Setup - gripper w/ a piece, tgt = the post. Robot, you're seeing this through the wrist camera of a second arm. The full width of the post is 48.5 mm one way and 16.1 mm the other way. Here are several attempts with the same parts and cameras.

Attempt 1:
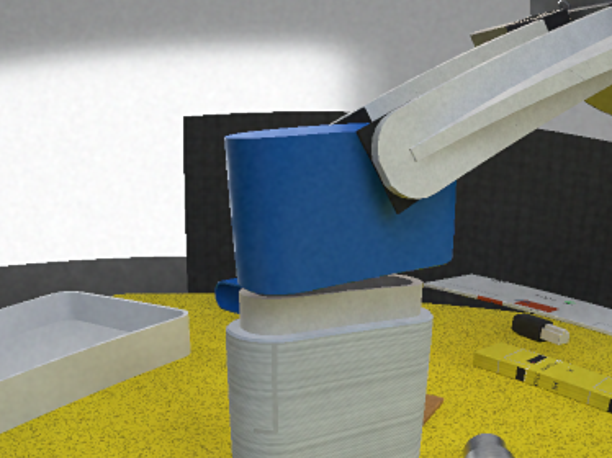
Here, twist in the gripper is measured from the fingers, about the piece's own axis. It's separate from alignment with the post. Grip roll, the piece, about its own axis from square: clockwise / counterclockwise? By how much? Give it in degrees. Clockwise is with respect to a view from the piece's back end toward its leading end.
4° clockwise
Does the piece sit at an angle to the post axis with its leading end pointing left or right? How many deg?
3° right
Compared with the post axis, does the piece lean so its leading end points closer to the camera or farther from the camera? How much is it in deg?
8° farther
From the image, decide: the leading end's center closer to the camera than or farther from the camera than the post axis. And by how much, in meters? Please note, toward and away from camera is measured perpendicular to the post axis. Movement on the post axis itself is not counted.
0.0043 m closer
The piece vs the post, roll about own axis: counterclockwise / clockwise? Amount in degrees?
2° clockwise
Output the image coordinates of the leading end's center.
[350, 265]
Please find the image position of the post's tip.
[336, 284]

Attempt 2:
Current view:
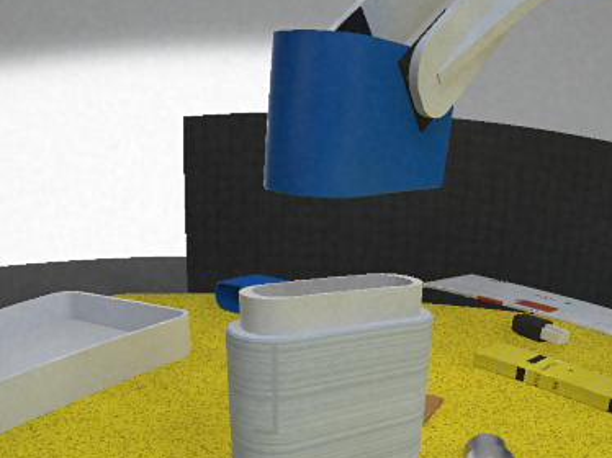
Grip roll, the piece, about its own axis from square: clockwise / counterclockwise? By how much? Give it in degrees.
1° clockwise
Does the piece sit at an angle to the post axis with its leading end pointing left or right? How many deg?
3° left
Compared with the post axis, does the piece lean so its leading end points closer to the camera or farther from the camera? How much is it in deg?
7° farther
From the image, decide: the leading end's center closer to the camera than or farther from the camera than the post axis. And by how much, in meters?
0.0025 m closer
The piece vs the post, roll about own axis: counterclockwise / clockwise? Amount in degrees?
22° counterclockwise
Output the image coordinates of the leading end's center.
[361, 183]
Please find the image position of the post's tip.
[336, 284]

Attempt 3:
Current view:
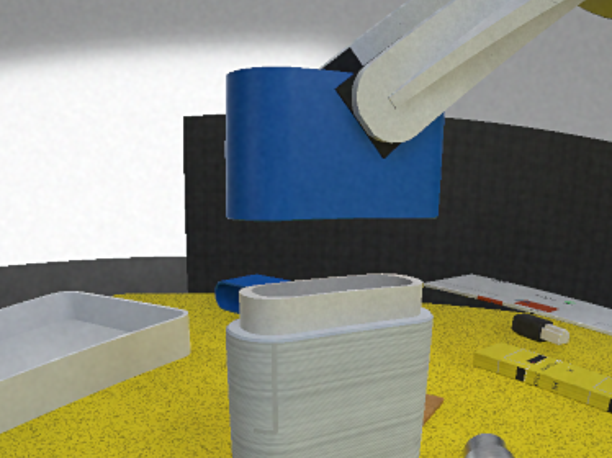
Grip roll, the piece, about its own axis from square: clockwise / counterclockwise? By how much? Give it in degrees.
0°
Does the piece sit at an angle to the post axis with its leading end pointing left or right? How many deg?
0°
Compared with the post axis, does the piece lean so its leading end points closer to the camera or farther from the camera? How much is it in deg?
0°
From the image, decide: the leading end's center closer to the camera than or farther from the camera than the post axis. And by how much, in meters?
0.0000 m
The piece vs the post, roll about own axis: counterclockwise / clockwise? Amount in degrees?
0°
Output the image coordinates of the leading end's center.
[338, 214]
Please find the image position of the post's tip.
[336, 284]

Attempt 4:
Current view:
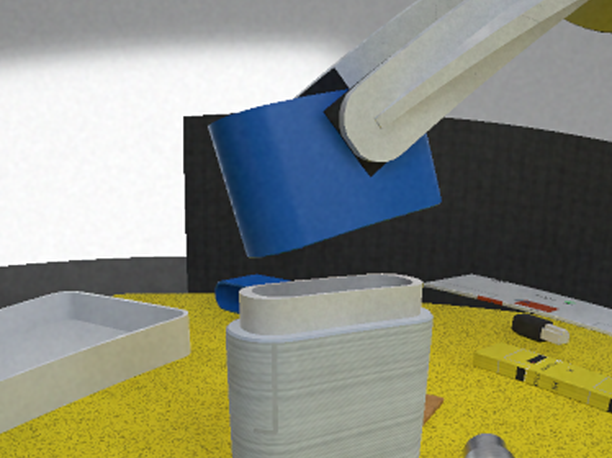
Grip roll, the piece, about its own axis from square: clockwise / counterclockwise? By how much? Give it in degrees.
1° counterclockwise
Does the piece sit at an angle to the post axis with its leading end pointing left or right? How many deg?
16° right
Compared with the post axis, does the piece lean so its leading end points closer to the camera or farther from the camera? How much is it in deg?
1° farther
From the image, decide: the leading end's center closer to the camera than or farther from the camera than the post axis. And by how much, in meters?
0.0059 m farther
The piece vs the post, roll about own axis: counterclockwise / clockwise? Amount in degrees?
1° counterclockwise
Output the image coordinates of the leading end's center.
[349, 225]
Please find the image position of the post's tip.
[336, 284]

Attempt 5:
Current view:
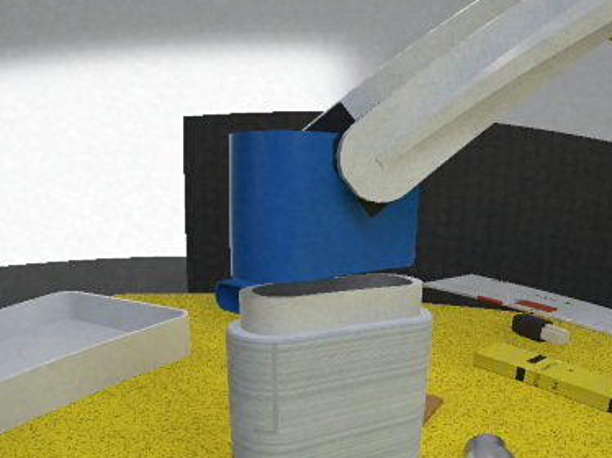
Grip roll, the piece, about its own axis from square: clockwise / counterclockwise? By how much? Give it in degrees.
24° counterclockwise
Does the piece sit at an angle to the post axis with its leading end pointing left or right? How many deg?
0°
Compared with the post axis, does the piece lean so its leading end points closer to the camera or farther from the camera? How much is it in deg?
0°
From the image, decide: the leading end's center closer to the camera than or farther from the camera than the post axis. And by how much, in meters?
0.0036 m farther
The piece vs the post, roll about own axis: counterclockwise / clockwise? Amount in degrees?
15° counterclockwise
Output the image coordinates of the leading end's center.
[329, 267]
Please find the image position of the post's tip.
[336, 284]

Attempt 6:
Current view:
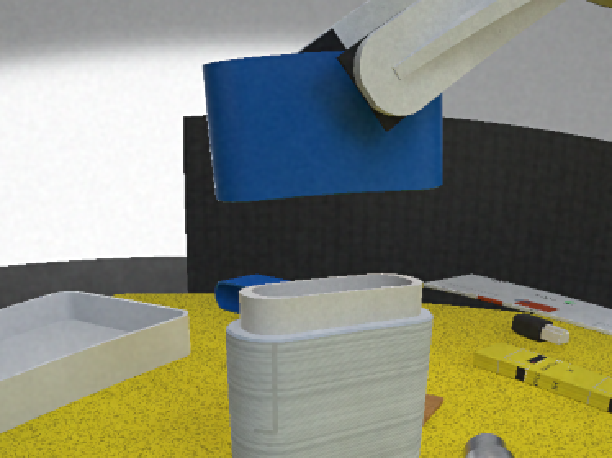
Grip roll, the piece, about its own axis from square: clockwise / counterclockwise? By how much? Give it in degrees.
25° clockwise
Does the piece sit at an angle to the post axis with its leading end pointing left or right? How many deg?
4° right
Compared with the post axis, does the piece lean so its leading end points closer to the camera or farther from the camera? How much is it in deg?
8° farther
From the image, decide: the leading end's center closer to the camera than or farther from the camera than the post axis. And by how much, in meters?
0.0034 m farther
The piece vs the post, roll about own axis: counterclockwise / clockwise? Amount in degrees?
25° clockwise
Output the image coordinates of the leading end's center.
[329, 187]
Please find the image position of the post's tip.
[336, 284]

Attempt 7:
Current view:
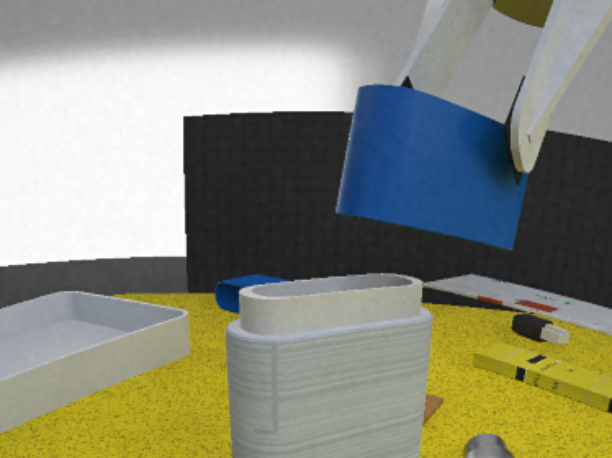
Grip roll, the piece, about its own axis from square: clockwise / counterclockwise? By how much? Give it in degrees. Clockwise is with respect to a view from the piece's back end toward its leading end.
27° clockwise
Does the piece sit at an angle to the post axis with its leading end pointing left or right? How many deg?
8° left
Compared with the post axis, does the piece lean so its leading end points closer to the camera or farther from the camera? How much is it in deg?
6° closer
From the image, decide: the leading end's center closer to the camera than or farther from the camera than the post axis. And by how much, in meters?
0.0158 m farther
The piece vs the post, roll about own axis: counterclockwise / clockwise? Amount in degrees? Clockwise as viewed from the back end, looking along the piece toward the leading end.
2° clockwise
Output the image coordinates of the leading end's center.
[429, 231]
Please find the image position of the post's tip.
[336, 284]

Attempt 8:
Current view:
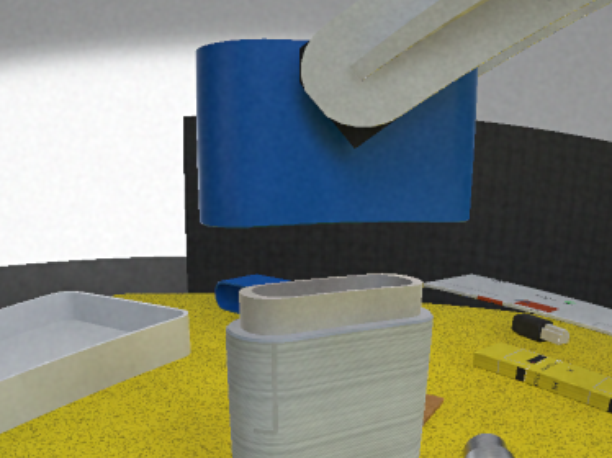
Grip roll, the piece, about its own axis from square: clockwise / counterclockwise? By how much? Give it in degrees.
28° counterclockwise
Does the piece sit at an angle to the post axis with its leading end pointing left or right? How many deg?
1° right
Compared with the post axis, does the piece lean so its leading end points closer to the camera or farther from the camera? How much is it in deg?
2° farther
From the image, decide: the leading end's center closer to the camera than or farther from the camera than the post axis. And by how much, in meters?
0.0242 m closer
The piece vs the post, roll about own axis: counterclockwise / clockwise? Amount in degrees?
11° clockwise
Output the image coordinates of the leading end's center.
[340, 216]
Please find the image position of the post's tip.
[336, 284]
